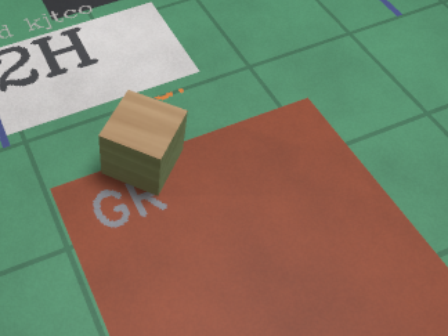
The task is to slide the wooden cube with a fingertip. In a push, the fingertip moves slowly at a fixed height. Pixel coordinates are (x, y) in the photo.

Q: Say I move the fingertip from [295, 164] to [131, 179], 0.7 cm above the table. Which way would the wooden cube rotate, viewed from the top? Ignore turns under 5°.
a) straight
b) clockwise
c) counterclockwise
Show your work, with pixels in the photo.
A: In the photo, it goes mostly left.
The center of mass is at [143, 143]. Projected to the push's height, it's at [142, 149].
The push's line passes below the center of mass.
Pushing left, below the center of mass, turns it clockwise.
Answer: b
